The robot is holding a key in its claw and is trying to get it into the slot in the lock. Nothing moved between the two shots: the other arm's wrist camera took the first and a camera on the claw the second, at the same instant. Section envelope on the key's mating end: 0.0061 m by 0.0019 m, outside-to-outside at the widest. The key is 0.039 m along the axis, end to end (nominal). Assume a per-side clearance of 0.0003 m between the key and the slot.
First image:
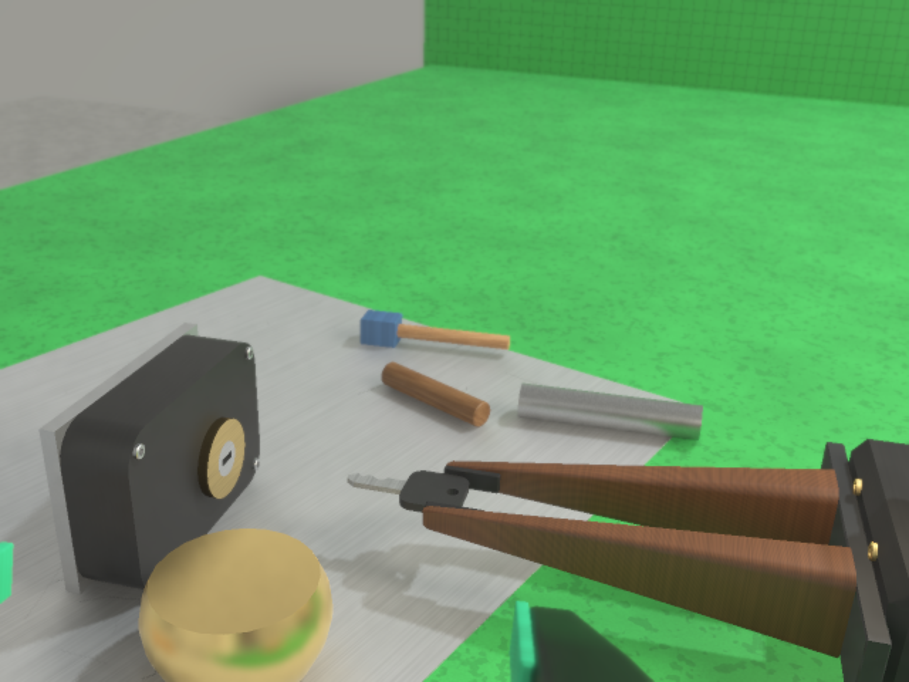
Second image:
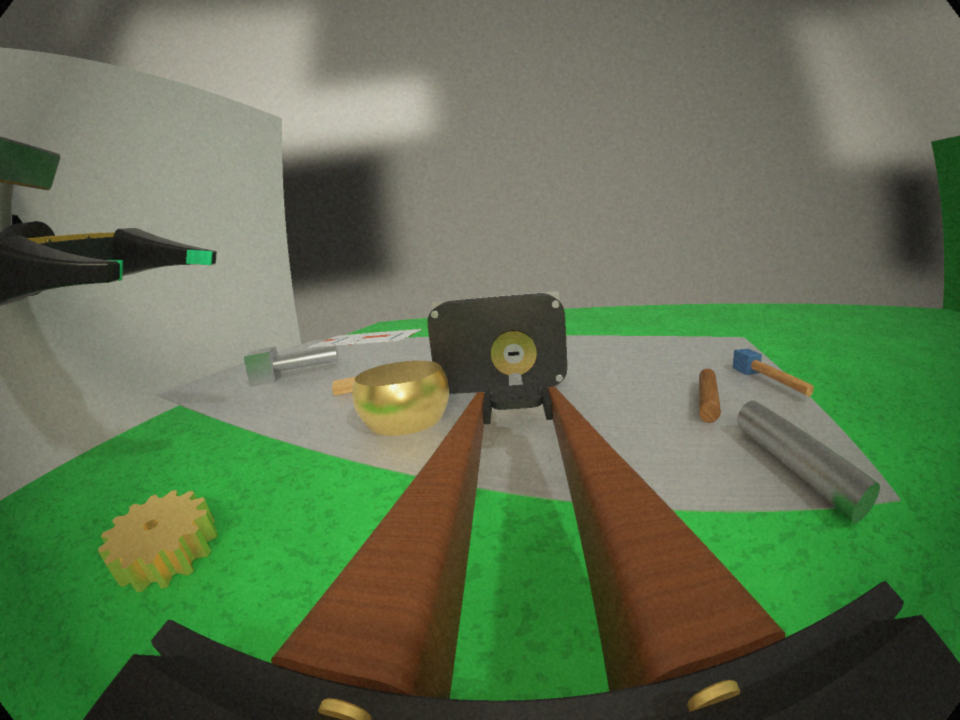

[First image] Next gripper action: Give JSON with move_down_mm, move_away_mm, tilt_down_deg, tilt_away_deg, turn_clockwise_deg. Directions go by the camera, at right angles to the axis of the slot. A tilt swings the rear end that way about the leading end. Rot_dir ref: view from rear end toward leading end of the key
{"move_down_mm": 0.0, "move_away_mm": 0.1, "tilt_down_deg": 0, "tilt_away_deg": 0, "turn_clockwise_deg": 0}
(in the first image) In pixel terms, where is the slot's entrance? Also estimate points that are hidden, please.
(226, 458)
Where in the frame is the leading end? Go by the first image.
(347, 478)
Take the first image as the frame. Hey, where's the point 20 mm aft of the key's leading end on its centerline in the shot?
(406, 488)
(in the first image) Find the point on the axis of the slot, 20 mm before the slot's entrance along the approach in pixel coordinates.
(282, 467)
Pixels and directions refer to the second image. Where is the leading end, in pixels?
(515, 374)
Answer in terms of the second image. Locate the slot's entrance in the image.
(513, 353)
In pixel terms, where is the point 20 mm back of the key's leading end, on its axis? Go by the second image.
(516, 388)
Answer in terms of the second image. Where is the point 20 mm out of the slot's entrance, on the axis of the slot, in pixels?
(514, 362)
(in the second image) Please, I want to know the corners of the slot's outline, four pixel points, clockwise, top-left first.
(507, 352), (519, 351), (519, 355), (508, 356)
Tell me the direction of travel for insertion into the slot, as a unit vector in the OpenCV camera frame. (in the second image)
[0.07, -0.25, 0.97]
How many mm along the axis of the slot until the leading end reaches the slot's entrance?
43.2 mm
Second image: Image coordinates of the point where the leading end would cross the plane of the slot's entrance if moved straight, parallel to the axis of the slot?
(513, 353)
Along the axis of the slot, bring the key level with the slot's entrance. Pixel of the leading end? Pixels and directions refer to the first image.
(226, 458)
